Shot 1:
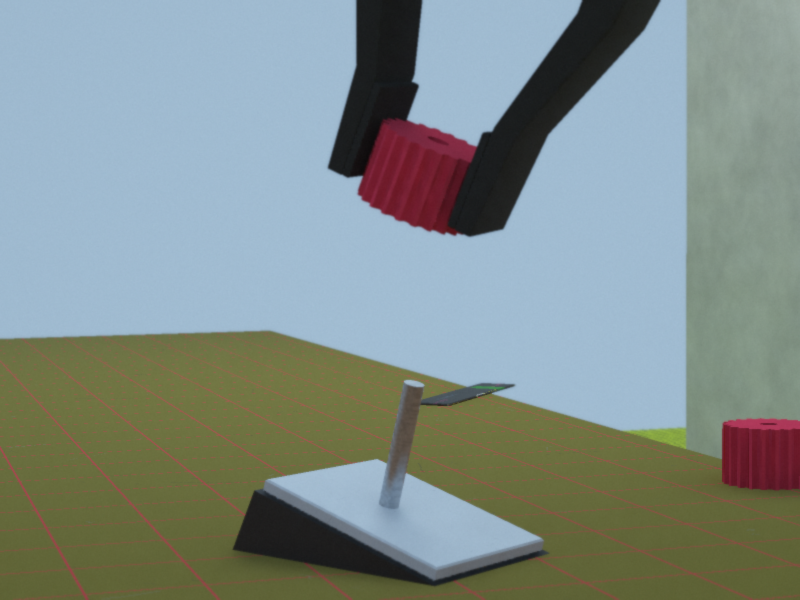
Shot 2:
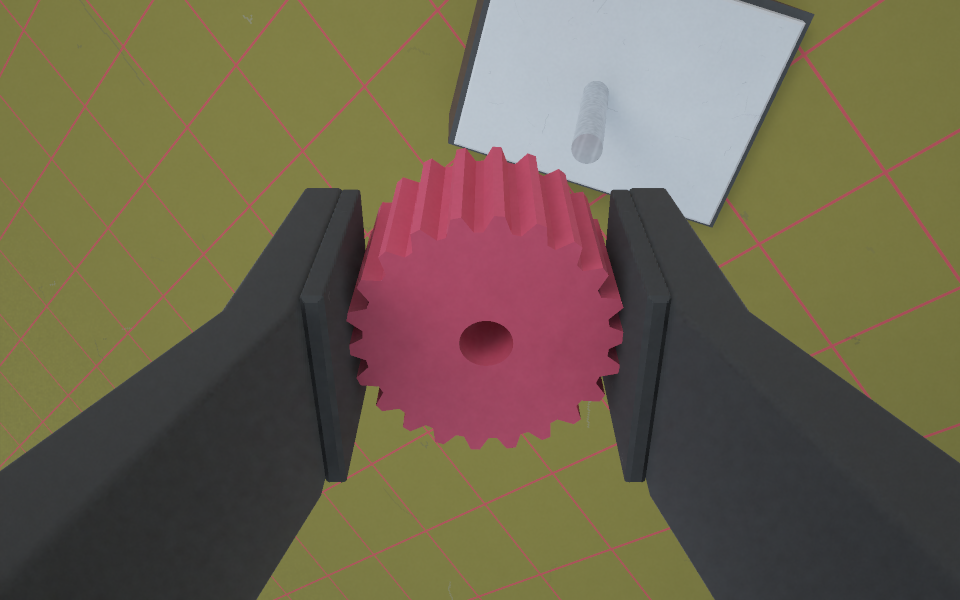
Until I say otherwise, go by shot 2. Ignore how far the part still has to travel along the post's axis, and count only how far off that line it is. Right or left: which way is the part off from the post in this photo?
It's off to the left.
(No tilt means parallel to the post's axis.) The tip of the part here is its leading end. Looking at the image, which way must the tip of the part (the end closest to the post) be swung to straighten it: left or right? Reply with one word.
right
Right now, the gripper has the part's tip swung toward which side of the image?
Left
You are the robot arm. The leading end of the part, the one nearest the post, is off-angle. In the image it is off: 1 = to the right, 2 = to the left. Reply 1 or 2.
2
